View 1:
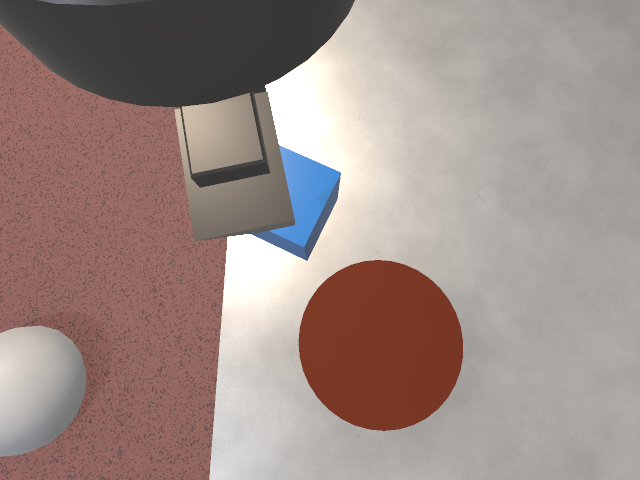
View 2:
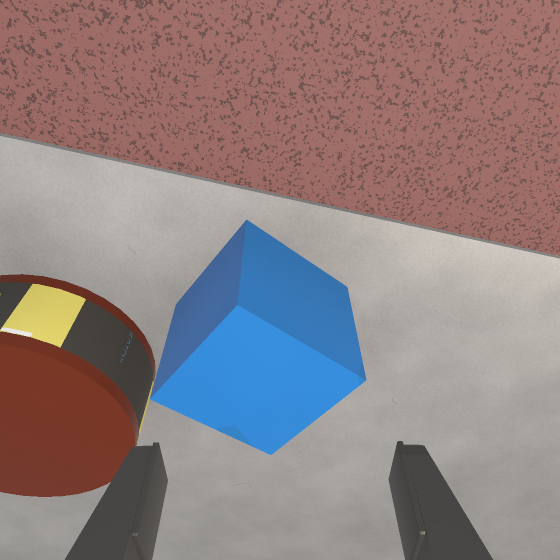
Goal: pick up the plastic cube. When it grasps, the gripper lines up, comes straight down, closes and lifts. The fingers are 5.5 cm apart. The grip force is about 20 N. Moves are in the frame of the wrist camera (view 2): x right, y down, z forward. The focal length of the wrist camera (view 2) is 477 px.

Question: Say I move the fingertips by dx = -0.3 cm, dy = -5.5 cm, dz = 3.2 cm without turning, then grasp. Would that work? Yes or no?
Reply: No

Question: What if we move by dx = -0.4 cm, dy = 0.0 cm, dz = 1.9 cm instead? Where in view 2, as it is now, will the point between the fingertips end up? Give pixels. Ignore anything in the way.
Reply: [265, 435]

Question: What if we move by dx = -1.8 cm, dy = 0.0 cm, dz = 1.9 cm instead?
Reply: [213, 435]

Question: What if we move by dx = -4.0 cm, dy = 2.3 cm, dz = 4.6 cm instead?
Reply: [160, 476]

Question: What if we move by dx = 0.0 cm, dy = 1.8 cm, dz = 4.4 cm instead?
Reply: [278, 464]

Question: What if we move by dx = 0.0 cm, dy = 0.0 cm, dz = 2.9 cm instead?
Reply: [278, 424]

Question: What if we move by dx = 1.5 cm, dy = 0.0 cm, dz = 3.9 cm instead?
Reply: [325, 415]

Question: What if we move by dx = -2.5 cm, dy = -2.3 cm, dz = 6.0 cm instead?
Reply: [211, 337]
